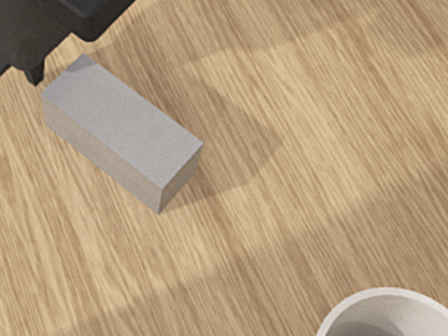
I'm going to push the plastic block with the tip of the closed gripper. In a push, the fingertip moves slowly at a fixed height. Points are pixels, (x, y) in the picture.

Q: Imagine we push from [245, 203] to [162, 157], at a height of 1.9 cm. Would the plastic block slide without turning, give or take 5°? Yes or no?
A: Yes
